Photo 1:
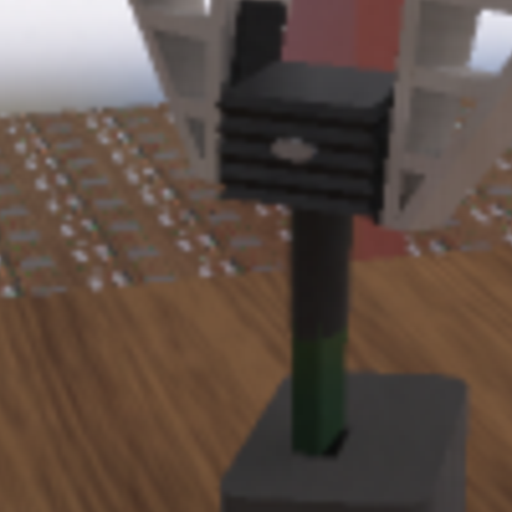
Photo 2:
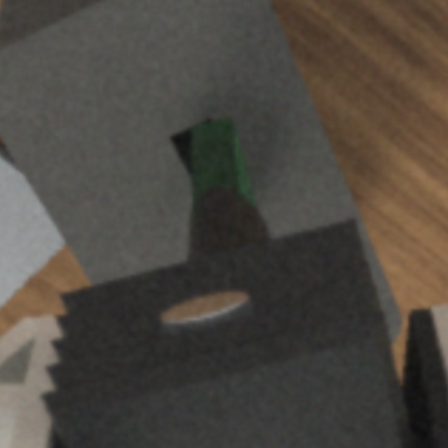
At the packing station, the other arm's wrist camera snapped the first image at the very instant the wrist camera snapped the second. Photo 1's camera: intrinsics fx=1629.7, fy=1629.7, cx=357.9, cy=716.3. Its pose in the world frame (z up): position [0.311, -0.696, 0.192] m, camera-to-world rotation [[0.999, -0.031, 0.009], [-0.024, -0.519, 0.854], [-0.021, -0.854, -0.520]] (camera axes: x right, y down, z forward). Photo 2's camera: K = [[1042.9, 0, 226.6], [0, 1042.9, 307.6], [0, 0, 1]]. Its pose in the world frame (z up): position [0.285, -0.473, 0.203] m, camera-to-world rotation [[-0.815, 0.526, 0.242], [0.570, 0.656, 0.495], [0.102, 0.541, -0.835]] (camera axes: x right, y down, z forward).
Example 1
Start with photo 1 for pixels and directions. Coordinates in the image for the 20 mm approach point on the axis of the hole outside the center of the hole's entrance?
(325, 333)
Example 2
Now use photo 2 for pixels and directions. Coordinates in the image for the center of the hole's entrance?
(213, 175)
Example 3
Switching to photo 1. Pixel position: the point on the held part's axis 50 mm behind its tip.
(321, 156)
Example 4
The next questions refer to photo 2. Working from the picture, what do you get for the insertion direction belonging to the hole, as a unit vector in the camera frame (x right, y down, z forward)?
[-0.10, -0.54, 0.83]
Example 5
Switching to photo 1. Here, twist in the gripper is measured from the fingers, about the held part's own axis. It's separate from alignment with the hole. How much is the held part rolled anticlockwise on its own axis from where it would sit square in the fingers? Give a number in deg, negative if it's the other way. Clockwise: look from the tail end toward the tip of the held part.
13
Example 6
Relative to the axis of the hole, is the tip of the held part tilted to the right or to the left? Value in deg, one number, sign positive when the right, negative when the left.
-3
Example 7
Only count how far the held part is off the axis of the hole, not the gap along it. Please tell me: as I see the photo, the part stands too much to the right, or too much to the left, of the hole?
Too much to the left
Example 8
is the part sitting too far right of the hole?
no
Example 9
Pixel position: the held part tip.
(318, 439)
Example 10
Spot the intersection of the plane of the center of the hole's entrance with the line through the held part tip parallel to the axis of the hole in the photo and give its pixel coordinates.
(318, 442)
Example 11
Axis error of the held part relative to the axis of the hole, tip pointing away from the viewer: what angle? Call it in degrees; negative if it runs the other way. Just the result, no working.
3
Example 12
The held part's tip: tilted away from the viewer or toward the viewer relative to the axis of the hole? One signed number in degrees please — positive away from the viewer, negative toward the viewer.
3
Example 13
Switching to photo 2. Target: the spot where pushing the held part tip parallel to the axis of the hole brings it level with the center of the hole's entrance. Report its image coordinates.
(225, 168)
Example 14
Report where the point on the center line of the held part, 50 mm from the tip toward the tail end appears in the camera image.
(246, 409)
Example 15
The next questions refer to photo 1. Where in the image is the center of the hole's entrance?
(328, 442)
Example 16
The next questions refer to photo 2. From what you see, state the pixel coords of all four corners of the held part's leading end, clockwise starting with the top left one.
(192, 127), (231, 116), (257, 209), (221, 219)
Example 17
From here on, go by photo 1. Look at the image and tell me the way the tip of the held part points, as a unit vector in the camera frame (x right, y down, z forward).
[-0.02, 0.83, 0.56]
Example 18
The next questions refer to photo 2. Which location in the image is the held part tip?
(225, 169)
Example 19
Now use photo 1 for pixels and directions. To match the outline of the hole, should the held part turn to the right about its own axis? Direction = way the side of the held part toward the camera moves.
yes
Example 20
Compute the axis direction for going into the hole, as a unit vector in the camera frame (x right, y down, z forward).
[0.02, 0.85, 0.52]
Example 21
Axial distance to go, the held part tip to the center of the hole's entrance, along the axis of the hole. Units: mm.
0 mm
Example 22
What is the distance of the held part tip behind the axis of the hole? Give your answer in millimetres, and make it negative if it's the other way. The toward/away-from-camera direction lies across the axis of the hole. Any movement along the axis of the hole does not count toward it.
0
